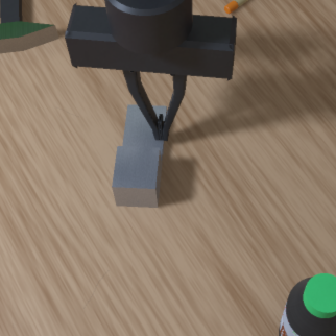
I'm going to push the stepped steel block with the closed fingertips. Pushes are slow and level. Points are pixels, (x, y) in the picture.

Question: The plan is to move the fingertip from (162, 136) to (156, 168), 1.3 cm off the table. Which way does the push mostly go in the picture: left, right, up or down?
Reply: down

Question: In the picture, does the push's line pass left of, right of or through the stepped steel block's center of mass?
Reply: Right of it

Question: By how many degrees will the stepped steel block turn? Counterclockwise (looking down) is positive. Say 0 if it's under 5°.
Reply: -8
